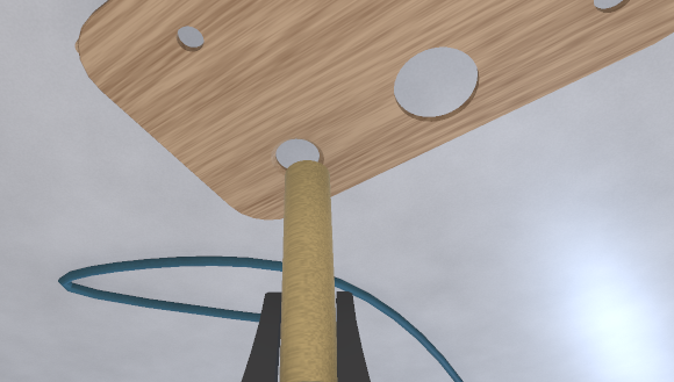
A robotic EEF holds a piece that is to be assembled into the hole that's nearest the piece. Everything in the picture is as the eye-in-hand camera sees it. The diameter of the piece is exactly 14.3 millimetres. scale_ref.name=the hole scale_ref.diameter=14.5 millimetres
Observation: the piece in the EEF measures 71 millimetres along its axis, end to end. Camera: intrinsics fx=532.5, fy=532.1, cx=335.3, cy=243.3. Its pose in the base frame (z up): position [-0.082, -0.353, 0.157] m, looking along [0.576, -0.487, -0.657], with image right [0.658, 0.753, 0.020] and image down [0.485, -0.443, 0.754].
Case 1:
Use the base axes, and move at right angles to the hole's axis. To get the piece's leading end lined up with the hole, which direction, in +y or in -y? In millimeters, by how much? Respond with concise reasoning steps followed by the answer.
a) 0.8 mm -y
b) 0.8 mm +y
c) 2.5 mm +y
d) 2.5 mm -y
Move right ≈ -3.4 mm, along [0.71, 0.70, 0.00]
Move away from the camera ≈ 0.1 mm, along [0.70, -0.71, 0.00]
y: -3.4 × 0.7 + 0.1 × -0.71 = -2.5 mm
=> d
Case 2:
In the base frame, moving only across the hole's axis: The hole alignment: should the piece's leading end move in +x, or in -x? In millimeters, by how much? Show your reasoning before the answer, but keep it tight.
Move right ≈ -3.4 mm, along [0.71, 0.70, 0.00]
Move away from the camera ≈ 0.1 mm, along [0.70, -0.71, 0.00]
x: -3.4 × 0.71 + 0.1 × 0.7 = -2.3 mm
=> -x, 2.3 mm
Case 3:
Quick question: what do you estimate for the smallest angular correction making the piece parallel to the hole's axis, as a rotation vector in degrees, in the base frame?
[-2, -4, 0]
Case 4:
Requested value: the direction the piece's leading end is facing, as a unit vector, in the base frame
[-0.07, 0.04, -1.00]
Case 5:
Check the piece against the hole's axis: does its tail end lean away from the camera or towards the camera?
away
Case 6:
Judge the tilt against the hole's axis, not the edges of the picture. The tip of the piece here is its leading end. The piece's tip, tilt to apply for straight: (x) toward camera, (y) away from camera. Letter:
y
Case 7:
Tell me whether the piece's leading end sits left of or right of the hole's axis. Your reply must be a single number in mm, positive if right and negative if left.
3.4
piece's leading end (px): [307, 176]
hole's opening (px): [297, 159]
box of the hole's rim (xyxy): [275, 141, 319, 175]
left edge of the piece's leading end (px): [284, 175]
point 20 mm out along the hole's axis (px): [295, 201]
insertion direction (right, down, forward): [-0.02, -0.75, 0.66]
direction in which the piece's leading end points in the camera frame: [-0.04, -0.80, 0.59]
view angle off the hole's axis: 40°
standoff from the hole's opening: 8.3 mm
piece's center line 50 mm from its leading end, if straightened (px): [304, 306]
